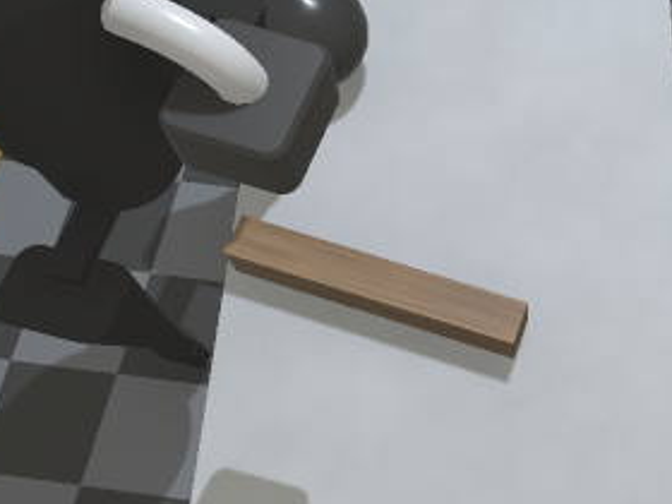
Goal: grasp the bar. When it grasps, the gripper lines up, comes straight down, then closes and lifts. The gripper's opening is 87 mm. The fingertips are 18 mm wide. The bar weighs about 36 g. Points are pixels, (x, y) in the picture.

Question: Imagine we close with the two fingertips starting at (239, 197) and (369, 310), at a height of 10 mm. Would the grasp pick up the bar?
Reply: No.
